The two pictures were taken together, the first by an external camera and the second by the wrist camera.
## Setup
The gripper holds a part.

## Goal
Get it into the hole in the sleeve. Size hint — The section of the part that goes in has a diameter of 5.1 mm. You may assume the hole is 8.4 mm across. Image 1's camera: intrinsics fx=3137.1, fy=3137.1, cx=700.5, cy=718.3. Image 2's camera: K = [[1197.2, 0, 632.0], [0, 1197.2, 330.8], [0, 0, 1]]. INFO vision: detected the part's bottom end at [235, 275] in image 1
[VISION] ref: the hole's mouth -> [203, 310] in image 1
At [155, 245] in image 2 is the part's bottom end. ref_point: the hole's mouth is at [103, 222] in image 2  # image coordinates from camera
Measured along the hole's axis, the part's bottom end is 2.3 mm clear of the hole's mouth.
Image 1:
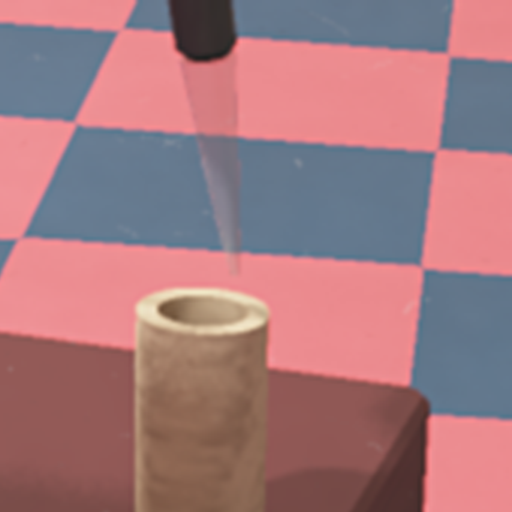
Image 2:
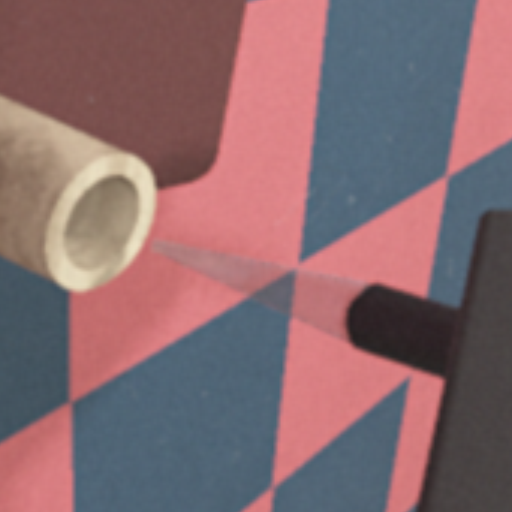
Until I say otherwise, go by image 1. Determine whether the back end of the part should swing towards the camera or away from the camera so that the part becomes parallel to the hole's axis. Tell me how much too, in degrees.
0 degrees
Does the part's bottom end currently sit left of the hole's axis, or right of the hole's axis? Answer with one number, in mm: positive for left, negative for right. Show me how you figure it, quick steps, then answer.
Tip at [235, 275], hole at [203, 310]
Gap along the axis ≈ 2.3 mm
Pushed straight in, it lands at [235, 299]
Its miss has a component of 31.5 px right
Scale that way ≈ 11.14 px/mm
Offset = 31.5 / 11.14 = 2.8 mm
=> -2.8
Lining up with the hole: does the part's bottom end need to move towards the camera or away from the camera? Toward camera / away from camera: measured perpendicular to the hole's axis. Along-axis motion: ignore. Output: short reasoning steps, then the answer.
Image 1: tip at [235, 275], hole at [203, 310]
Image 2: tip at [155, 245], hole at [103, 222]
Let g be the gap along the axis, d the offset away from image 1's camera, and s the offset to the right in image 1
s ≈ 2.8 mm
In image 1 it looks 3.3 mm out along the axis: 0.94 g + 0.34 d = 3.3
In image 2 it looks -0.2 mm across the axis (down is positive): -0.69 d + 0.73 s = -0.2
Solving: g = 2.3 mm, d = 3.3 mm
=> Towards
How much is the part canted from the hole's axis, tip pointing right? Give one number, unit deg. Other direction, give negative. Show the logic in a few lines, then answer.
Tip at [235, 275]
20 mm back along its center line: [207, 60]
If it were straight, that would be at [240, 59]
The difference has a component of 32.5 px left
At about 11.49 px/mm, that's 32.5 / 11.49 = 2.8 mm
Its back end leans asin(2.8 / 20) = 8° that way, so its tip points right
=> 8
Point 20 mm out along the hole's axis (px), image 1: [207, 94]
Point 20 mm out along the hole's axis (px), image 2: [308, 319]
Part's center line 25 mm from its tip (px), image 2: [408, 329]
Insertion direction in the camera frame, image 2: [-0.89, -0.40, 0.21]
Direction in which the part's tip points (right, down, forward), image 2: [-0.91, -0.28, 0.30]
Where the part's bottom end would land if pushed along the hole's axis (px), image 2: [133, 235]
